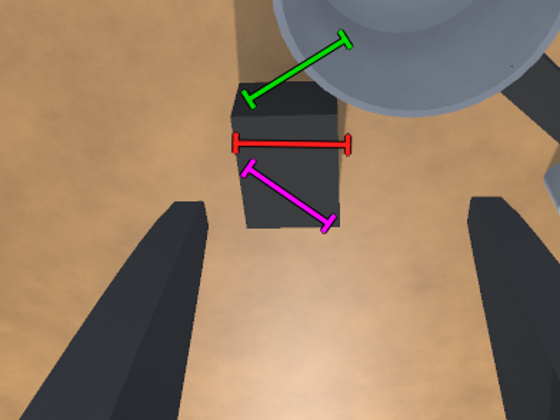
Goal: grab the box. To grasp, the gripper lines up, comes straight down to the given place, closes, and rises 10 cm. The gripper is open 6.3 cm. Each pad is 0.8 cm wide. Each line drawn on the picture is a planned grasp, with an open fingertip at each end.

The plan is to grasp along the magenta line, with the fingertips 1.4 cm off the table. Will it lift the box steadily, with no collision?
No.
